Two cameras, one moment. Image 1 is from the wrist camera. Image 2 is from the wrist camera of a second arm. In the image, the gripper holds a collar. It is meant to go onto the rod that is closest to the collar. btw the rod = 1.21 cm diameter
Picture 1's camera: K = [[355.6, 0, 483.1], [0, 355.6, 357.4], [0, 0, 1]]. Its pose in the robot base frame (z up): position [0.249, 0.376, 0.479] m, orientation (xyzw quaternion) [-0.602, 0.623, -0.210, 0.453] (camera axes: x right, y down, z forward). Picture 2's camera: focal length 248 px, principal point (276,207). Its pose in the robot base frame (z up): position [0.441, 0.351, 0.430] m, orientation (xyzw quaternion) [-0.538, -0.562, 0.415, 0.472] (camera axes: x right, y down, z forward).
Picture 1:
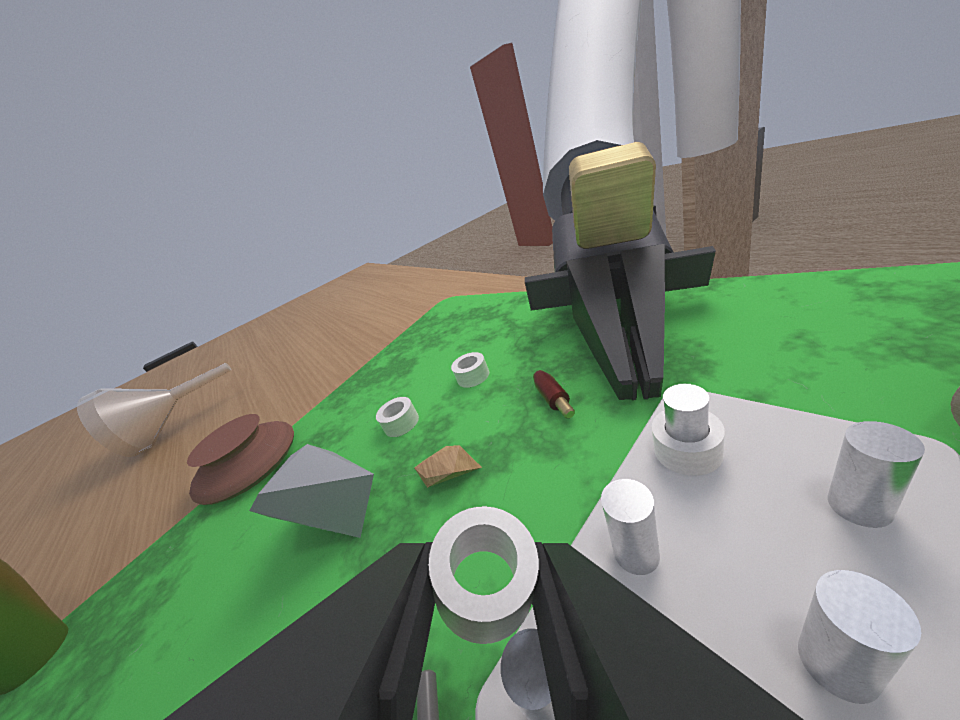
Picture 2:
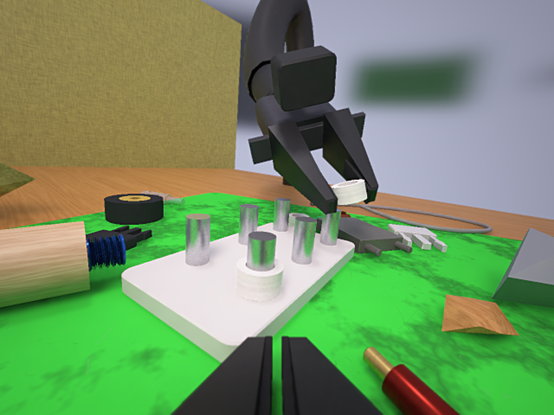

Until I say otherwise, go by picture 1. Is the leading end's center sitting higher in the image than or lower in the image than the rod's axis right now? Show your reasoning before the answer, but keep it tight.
Leading end at (483,583), rod at (531,666)
Gap along the axis ≈ 8.9 mm
Pushed straight on, it lands at (496,602)
Its miss has a component of 67.4 px toward the top of the picture
Scale that way ≈ 5.78 px/mm
Offset = 67.4 / 5.78 = 11.7 mm
Answer: higher
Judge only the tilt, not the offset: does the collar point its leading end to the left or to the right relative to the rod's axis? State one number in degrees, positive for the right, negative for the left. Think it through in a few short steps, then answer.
Leading end at (483,583)
10 mm back along its center line: (483,560)
If it were straight, that would be at (467,557)
The difference has a component of 15.6 px to the right
At about 5.0 px/mm, that's 15.6 / 5.0 = 3.1 mm
Its tail end leans asin(3.1 / 10) = 18° that way, so its leading end points to the left
Answer: -18
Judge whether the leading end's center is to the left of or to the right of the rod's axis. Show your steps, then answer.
Leading end at (483,583), rod at (531,666)
Gap along the axis ≈ 8.9 mm
Pushed straight on, it lands at (496,602)
Its miss has a component of 31.1 px to the left
Scale that way ≈ 4.75 px/mm
Offset = 31.1 / 4.75 = 6.5 mm
Answer: left
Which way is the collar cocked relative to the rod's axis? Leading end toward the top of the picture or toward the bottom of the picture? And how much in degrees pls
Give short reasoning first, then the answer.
Leading end at (483,583)
10 mm back along its center line: (483,560)
If it were straight, that would be at (467,557)
The difference has a component of 3.9 px toward the bottom of the picture
At about 5.24 px/mm, that's 3.9 / 5.24 = 0.7 mm
Its tail end leans asin(0.7 / 10) = 4° that way, so its leading end points toward the top of the picture
Answer: 4 degrees up
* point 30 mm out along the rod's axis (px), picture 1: (481,590)
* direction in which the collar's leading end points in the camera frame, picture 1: [0.00, 0.81, 0.59]
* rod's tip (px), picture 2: (332,209)
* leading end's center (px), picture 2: (350,200)
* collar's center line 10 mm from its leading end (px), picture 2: (347,185)
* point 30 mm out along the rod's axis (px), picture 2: (338,165)
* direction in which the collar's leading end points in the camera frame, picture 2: [0.24, 0.95, 0.18]
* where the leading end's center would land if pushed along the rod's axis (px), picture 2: (348,213)
